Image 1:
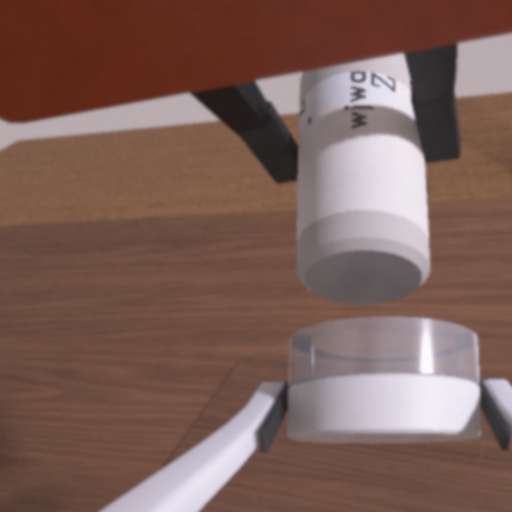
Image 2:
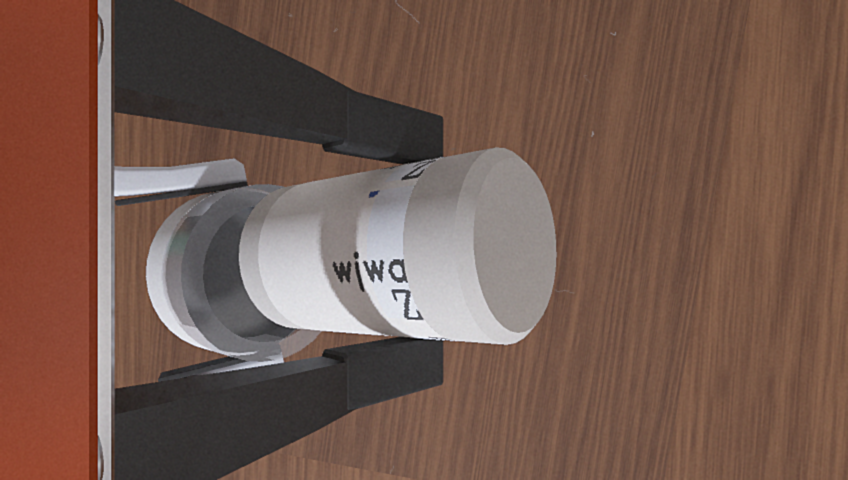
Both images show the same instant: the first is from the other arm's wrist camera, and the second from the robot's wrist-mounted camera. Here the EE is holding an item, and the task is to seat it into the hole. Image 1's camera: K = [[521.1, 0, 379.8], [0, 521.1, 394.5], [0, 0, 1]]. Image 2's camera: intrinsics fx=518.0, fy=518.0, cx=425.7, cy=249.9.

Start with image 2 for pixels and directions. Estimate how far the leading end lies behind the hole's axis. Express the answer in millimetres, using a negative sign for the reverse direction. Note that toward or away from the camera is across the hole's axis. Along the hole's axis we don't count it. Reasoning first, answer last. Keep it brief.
Image 2: leading end at (297, 257), hole at (272, 272)
Image 1: leading end at (363, 280), hole at (383, 343)
Let g be the gap along the axis, d the offset away from image 2's camera, and s the offset downward in image 2
s ≈ -4.1 mm
In image 2 it looks 5.5 mm out along the axis: 0.5 g + 0.87 d + 0.03 s = 5.5
In image 1 it looks 15.9 mm out along the axis: 0.97 g - 0.23 d + 0.06 s = 15.9
Solving: g = 16.0 mm, d = -2.7 mm
Final answer: -2.7

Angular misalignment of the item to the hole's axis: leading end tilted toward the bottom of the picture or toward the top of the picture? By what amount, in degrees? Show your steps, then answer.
Leading end at (297, 257)
50 mm back along its center line: (473, 247)
If it were straight, that would be at (455, 259)
The difference has a component of 12.9 px toward the top of the picture
At about 5.64 px/mm, that's 12.9 / 5.64 = 2.3 mm
Its back end leans asin(2.3 / 50) = 3° that way, so its leading end points toward the bottom of the picture
Final answer: down, 3°

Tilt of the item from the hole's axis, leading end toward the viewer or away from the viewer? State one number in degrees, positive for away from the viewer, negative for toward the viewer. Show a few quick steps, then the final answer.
If it were straight, the item would be seen about 32° from end-on
It's seen about 38° from end-on
Its back end leans 38 - 32 = 6° away from the viewer, so its leading end points toward the viewer
Final answer: -6

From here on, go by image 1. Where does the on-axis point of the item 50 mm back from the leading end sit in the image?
(360, 115)

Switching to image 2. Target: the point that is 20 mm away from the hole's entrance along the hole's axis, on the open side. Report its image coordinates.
(315, 275)

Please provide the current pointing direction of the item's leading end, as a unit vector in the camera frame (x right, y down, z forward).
[-0.79, 0.04, 0.61]

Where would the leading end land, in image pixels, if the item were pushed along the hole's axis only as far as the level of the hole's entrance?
(263, 256)

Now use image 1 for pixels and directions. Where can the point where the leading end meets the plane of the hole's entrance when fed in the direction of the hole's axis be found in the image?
(364, 342)

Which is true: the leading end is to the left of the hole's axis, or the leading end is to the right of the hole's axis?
left

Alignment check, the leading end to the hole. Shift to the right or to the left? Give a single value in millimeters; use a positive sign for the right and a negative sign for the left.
+4.7
